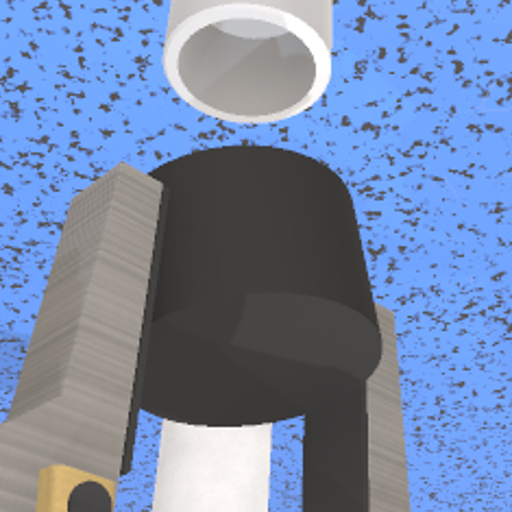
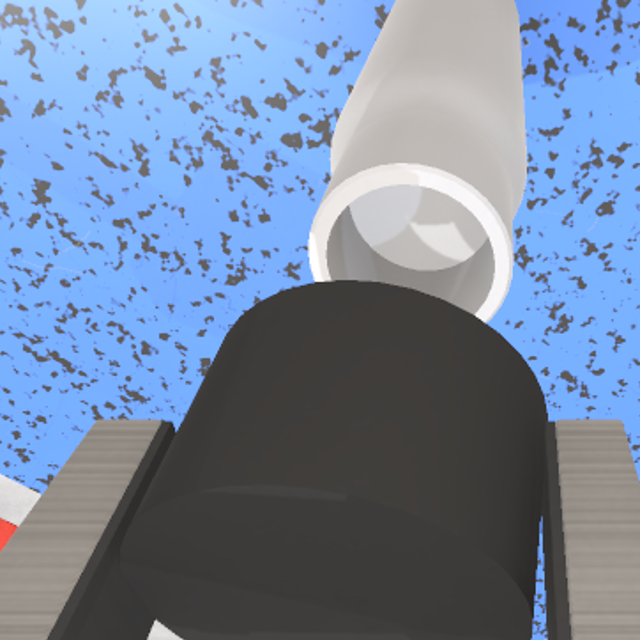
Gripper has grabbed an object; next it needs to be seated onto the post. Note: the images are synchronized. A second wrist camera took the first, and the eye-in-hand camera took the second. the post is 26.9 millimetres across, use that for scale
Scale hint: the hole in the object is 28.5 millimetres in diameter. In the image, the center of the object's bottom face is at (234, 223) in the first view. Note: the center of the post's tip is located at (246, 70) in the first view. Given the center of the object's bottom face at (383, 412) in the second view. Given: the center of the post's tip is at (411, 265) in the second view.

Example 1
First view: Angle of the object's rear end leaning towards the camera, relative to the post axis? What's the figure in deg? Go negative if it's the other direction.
3
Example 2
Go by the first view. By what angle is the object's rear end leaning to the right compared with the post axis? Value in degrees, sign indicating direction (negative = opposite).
9
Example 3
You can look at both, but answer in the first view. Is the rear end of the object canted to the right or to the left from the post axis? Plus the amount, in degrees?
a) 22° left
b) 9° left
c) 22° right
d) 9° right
d
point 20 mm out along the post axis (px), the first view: (238, 168)
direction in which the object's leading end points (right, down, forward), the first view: [-0.11, -0.77, 0.63]
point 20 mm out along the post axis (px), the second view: (394, 353)
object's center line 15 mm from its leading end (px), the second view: (350, 535)
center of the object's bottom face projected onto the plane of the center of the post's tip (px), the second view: (411, 267)
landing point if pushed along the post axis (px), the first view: (247, 69)
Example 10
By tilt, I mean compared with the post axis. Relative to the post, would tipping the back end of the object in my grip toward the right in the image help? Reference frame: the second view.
Yes
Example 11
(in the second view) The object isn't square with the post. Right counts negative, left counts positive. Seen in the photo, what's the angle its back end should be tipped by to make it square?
-3°
